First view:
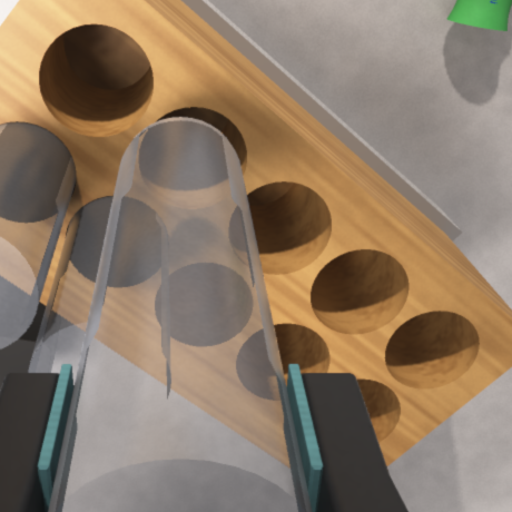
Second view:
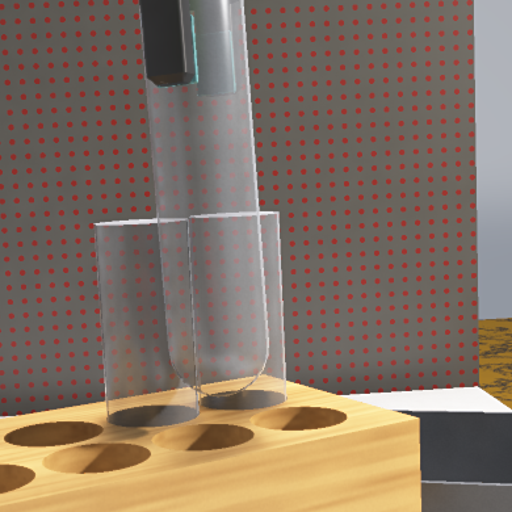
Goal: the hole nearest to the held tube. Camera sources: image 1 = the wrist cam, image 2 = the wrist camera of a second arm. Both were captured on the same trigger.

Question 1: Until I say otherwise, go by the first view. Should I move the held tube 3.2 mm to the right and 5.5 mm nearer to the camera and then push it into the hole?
No. That move goes the wrong way. Swing the held tube's tail end 2° nearer to the camera, pivoting on its leading end. Move the held tube 3.2 mm to the right and 5.5 mm further from the camera. Then guide it straight in.
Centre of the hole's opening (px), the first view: (193, 159)
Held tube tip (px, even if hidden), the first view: (180, 156)
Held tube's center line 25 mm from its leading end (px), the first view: (180, 200)
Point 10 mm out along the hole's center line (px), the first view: (194, 173)
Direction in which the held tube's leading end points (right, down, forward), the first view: [0.00, -0.44, 0.90]
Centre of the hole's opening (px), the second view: (203, 436)
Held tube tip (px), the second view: (222, 394)
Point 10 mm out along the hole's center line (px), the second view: (201, 402)
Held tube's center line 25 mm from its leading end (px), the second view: (215, 307)
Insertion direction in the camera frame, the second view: [0.05, 0.99, 0.14]
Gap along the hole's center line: 11.5 mm
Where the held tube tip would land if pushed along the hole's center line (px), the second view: (224, 434)
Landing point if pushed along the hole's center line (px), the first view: (179, 141)
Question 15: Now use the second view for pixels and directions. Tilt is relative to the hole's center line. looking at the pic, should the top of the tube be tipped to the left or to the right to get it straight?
right
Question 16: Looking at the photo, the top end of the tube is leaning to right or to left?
left
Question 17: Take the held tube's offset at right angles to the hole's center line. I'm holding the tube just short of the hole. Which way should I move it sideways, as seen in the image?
Left.
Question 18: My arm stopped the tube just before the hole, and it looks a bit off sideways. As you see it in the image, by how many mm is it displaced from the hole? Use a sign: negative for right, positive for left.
-6.2 mm
